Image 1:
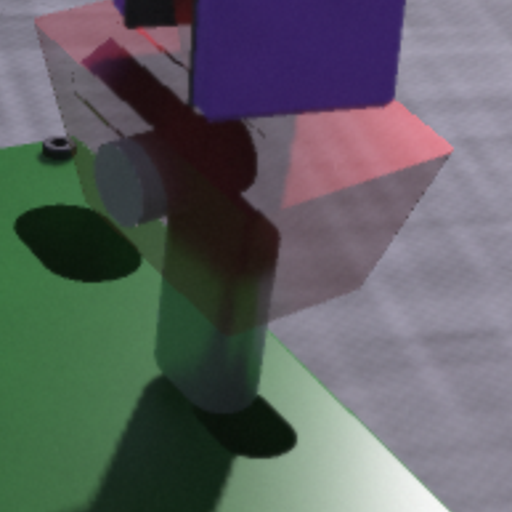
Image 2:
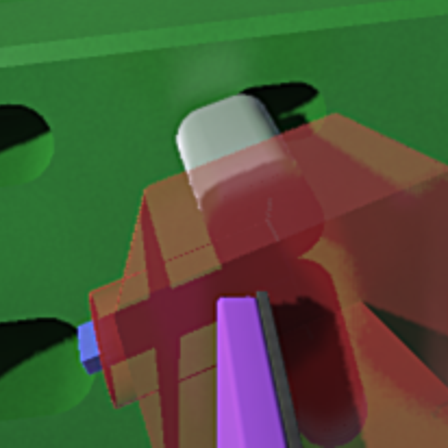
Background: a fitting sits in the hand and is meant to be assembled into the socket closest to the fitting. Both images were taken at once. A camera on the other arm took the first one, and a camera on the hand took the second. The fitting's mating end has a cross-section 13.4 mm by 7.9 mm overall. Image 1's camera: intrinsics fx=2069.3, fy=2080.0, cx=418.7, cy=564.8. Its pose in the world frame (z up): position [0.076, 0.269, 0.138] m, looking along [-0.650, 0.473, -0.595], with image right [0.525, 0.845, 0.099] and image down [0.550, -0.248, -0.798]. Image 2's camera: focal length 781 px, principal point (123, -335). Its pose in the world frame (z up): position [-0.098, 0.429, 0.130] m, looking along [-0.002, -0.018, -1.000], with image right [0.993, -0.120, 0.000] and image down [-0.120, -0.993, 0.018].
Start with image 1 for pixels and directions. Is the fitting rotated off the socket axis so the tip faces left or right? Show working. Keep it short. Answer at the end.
Tip at (205, 376)
30 mm back along its center line: (234, 139)
If it were straight, that would be at (216, 116)
The difference has a component of 19.2 px right
At about 10.24 px/mm, that's 19.2 / 10.24 = 1.9 mm
Its back end leans asin(1.9 / 30) = 4° that way, so its tip points left
Answer: left
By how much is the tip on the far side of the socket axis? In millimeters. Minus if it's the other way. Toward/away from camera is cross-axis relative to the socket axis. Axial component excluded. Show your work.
Image 1: tip at (205, 376), socket at (244, 422)
Image 2: tip at (221, 127), socket at (277, 112)
Let g be the gap along the axis, d the offset away from image 1's camera, and s the offset to the right in image 1
s ≈ -4.4 mm
In image 1 it looks 4.7 mm out along the axis: 0.84 g + 0.55 d + 0.01 s = 4.7
In image 2 it looks -0.4 mm out along the axis: 0.53 g - 0.55 d - 0.64 s = -0.4
Solving: g = 1.1 mm, d = 6.9 mm
Answer: 6.9
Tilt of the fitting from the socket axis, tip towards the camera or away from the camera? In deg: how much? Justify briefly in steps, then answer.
If it were straight, the fitting would be seen about 58° from end-on
It's seen about 50° from end-on
Its back end leans 58 - 50 = 8° towards the camera, so its tip points away from the camera
Answer: away, 8 deg
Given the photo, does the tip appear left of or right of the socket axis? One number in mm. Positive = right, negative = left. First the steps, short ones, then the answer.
Tip at (205, 376), socket at (244, 422)
Gap along the axis ≈ 1.1 mm
Pushed straight in, it lands at (205, 384)
Its miss has a component of 41.4 px left
Scale that way ≈ 9.42 px/mm
Offset = 41.4 / 9.42 = 4.4 mm
Answer: -4.4
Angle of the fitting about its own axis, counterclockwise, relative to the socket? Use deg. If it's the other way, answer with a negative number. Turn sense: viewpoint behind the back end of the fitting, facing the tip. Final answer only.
9
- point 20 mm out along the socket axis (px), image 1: (254, 253)
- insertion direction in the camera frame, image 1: [-0.10, 0.80, 0.59]
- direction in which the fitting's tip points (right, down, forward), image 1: [-0.17, 0.70, 0.69]
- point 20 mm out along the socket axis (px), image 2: (310, 213)
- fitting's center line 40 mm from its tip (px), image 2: (341, 389)
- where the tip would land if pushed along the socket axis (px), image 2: (220, 122)
